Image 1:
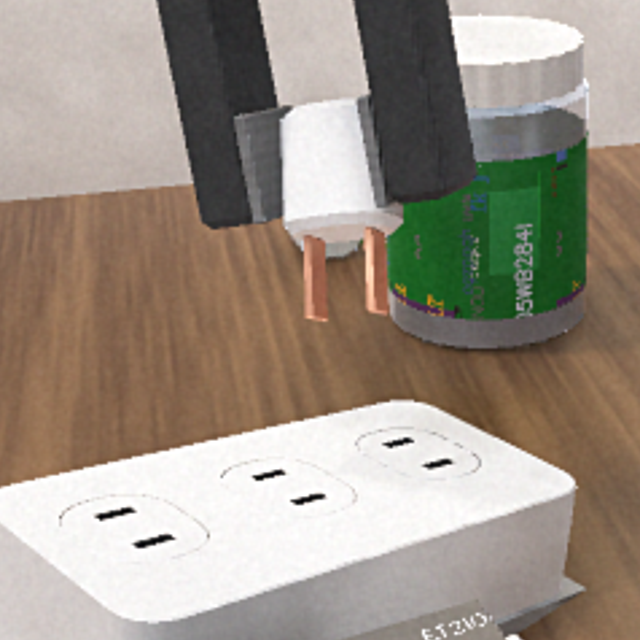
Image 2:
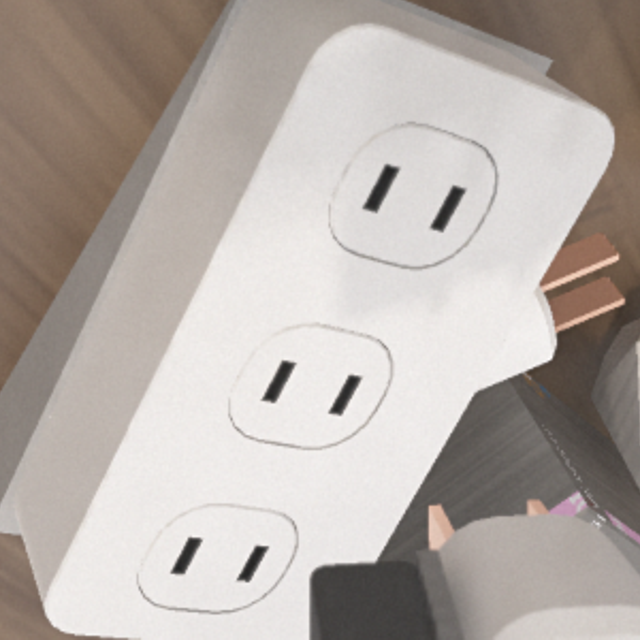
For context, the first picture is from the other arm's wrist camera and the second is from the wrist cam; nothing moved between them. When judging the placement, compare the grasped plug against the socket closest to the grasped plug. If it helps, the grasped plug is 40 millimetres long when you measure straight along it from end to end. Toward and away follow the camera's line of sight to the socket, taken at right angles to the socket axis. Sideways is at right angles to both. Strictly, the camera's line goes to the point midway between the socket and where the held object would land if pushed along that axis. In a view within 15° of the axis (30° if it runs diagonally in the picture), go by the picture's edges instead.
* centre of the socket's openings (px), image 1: [288, 486]
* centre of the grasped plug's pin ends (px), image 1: [347, 316]
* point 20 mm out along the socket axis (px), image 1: [297, 390]
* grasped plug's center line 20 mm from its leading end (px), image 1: [343, 213]
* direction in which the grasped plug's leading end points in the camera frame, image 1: [0.06, 0.98, -0.18]
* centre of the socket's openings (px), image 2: [312, 388]
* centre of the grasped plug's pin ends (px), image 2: [483, 525]
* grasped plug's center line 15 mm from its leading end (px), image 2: [518, 582]
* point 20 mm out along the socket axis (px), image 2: [373, 475]
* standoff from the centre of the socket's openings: 35.6 mm
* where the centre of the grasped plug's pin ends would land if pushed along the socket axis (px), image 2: [357, 363]
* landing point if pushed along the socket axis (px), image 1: [329, 490]
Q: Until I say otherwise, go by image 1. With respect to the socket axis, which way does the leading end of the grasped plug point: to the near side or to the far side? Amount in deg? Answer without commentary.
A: 26 degrees to the near side
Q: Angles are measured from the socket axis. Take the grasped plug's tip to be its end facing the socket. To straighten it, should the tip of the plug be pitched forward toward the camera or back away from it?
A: The tip should be pitched back away from the camera.
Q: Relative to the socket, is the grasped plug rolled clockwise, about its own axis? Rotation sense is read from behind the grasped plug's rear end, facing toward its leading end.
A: no
